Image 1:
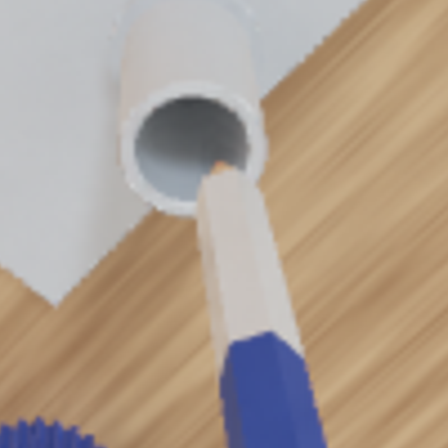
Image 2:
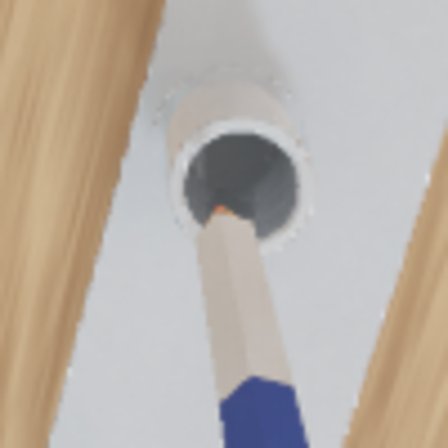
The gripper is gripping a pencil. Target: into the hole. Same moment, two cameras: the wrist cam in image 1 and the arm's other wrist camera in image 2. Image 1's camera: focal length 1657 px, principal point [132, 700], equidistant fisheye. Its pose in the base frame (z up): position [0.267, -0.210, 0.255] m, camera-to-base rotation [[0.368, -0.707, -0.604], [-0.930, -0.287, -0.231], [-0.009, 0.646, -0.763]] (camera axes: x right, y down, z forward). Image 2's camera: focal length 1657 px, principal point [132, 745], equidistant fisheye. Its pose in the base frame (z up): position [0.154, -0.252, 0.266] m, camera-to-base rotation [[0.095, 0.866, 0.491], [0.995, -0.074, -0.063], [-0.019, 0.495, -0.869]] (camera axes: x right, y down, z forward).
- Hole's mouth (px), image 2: [241, 188]
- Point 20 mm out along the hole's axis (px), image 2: [249, 218]
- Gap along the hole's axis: 5.3 mm
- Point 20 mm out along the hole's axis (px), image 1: [196, 210]
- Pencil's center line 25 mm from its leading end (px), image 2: [232, 269]
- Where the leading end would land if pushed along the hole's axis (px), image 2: [218, 201]
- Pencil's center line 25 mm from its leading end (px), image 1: [232, 225]
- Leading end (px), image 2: [220, 209]
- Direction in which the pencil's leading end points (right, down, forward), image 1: [-0.01, -0.57, 0.82]
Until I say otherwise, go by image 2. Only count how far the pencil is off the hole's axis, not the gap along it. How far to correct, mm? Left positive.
-3.0 mm
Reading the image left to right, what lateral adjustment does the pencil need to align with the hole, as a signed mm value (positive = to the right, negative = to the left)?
+3.0 mm
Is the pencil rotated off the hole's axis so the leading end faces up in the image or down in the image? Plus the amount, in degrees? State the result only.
5 degrees up
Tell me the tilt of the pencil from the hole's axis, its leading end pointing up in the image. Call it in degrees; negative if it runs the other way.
+5
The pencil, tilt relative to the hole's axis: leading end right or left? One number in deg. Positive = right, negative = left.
-2
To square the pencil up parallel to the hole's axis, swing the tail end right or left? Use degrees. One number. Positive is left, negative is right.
+2
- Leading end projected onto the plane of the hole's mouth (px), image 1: [218, 149]
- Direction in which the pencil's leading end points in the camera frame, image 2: [-0.01, -0.57, 0.82]
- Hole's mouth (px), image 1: [192, 151]
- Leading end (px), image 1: [220, 164]
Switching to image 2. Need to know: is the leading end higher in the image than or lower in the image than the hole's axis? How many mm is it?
1.8 mm lower
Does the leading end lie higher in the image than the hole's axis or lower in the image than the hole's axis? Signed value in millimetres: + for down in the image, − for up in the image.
+1.8
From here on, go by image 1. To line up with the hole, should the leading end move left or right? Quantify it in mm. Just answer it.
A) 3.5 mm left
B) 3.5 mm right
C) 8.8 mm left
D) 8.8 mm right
A
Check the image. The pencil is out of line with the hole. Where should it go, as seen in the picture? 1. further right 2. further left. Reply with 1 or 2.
2
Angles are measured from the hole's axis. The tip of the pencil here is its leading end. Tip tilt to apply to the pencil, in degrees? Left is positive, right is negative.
-2°
